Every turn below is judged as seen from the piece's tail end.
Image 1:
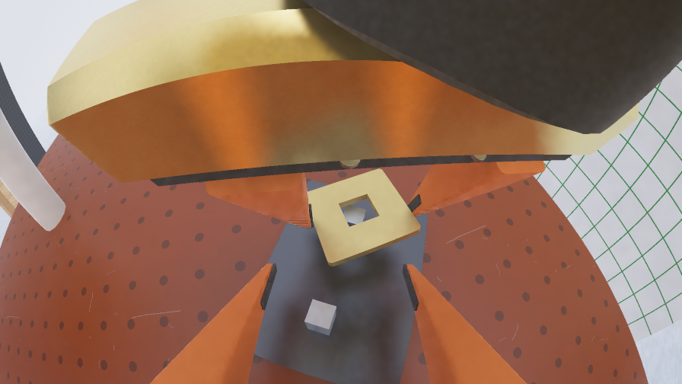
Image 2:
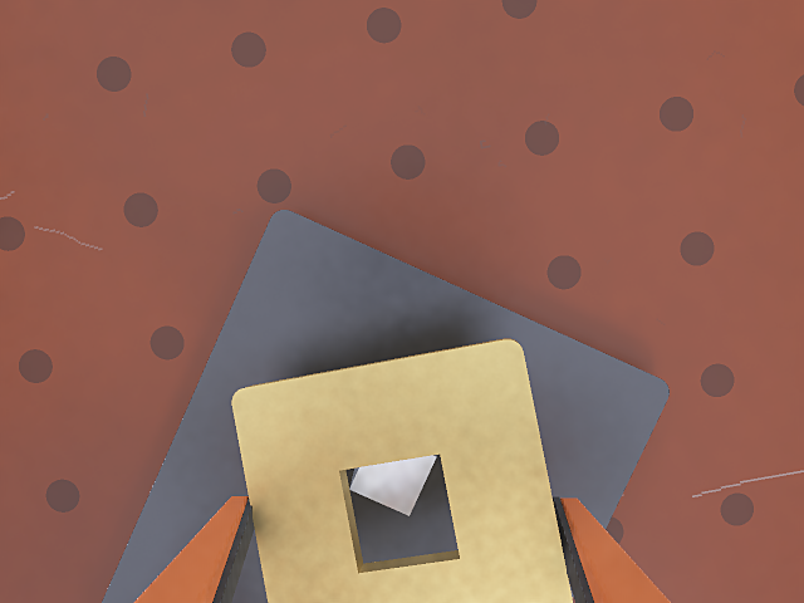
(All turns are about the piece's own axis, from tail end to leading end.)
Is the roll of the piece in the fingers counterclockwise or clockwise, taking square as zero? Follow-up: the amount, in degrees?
11° counterclockwise

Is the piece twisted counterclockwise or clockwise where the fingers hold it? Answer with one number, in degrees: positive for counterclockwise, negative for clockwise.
11

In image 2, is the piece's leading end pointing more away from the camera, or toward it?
Away
